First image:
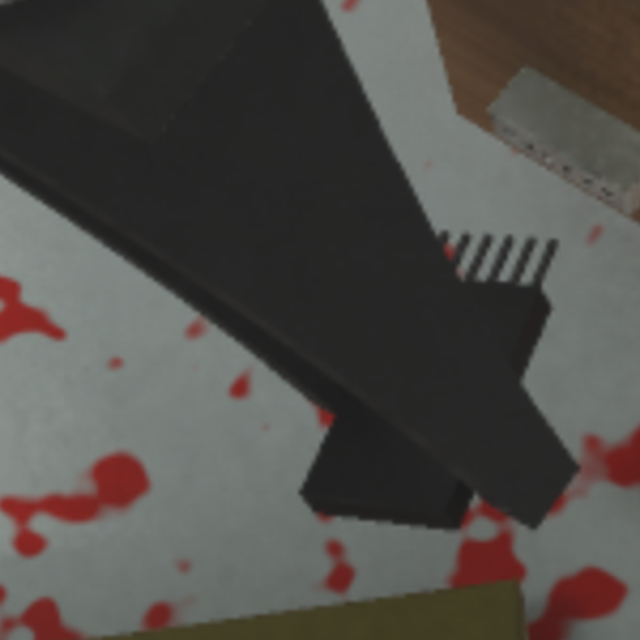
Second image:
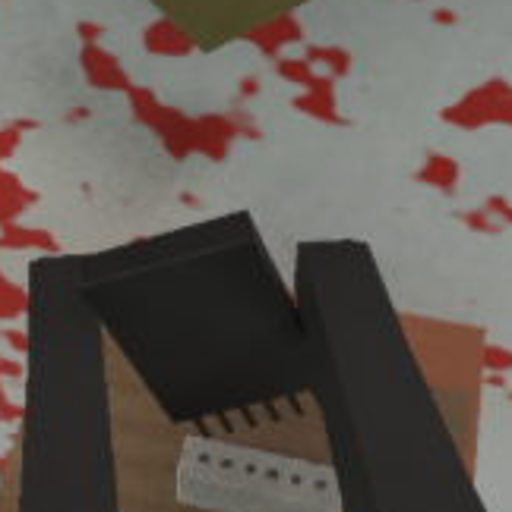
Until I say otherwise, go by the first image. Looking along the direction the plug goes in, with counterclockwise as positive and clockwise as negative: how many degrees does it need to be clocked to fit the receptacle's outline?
-19°
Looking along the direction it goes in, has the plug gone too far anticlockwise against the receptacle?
Yes
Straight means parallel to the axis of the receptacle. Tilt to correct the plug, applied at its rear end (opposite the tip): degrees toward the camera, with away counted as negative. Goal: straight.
-14°
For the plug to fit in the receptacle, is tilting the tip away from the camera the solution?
No
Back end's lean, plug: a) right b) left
a
